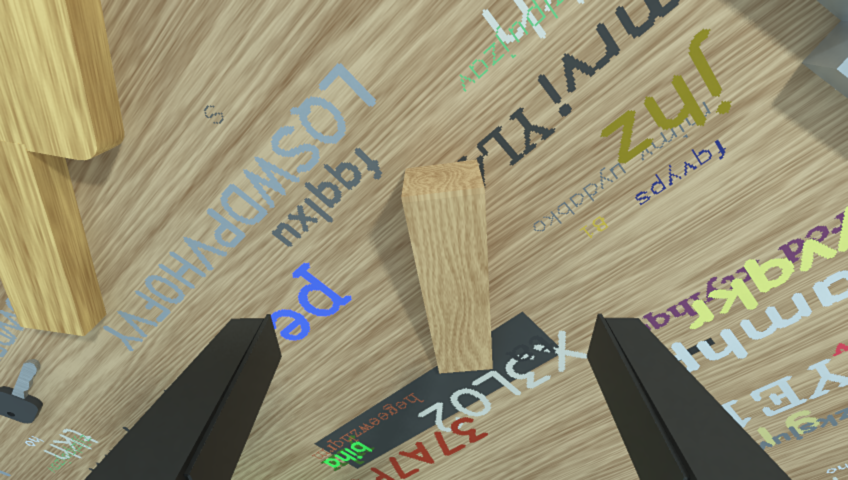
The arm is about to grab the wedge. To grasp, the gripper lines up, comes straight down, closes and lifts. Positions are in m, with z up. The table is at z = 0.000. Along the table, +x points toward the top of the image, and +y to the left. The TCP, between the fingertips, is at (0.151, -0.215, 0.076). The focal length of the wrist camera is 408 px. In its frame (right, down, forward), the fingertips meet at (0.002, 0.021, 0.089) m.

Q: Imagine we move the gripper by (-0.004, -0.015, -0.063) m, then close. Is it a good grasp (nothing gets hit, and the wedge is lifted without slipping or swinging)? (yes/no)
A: yes
